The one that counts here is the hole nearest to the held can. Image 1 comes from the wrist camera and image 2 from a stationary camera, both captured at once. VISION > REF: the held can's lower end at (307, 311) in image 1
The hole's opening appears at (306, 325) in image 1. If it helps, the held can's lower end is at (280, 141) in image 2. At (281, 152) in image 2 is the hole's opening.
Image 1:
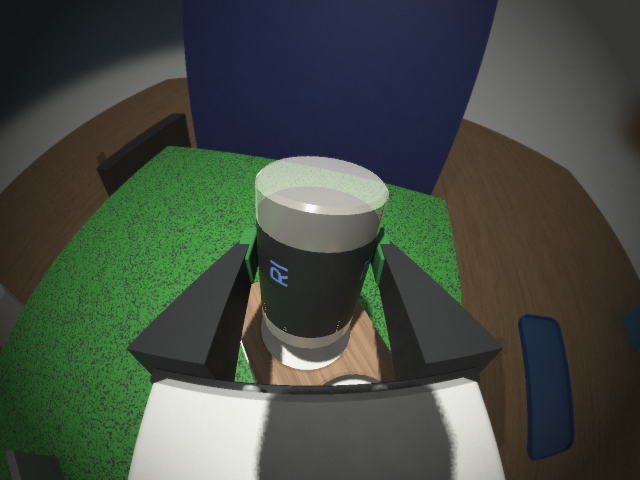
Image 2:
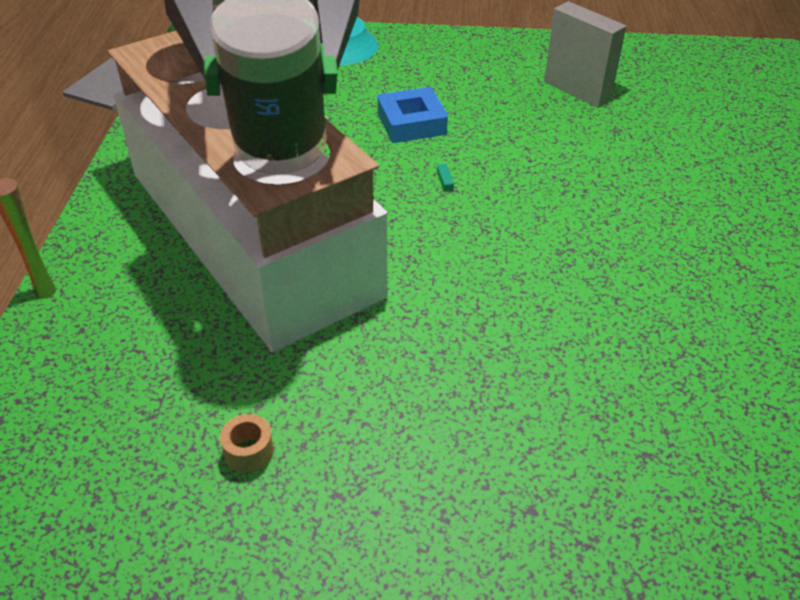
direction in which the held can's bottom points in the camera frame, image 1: [-0.11, 0.80, 0.59]
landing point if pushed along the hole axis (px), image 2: (282, 157)
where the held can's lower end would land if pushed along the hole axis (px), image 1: (306, 318)
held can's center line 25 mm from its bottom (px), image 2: (276, 112)
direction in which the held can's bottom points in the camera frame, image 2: [-0.02, 0.56, 0.83]
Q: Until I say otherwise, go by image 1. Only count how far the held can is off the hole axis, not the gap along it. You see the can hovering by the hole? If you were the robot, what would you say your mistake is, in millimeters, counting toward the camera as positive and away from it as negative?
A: -5.4 mm
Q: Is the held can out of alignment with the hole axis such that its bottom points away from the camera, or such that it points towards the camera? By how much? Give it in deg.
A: 11.4 degrees towards
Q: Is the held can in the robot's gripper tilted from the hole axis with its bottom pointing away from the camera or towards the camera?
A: towards
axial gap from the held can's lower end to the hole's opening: 12.1 mm
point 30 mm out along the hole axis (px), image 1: (308, 306)
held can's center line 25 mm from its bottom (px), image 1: (310, 285)
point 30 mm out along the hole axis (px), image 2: (276, 112)
